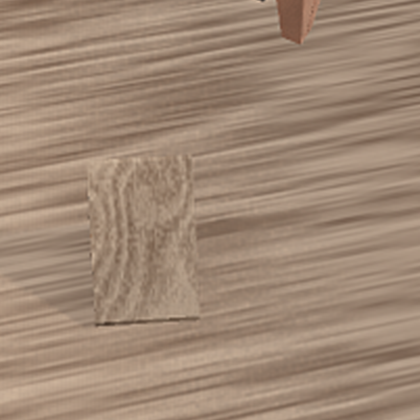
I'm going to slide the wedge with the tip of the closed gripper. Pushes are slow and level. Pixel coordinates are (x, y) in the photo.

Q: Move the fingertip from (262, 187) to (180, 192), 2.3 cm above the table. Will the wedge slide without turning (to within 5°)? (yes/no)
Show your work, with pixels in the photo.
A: In the photo, it goes mostly left.
The center of mass is at (142, 235). Projected to the push's height, it's at (142, 224).
The push's line passes above the center of mass.
Pushing left, above the center of mass, turns it counterclockwise.
Answer: no
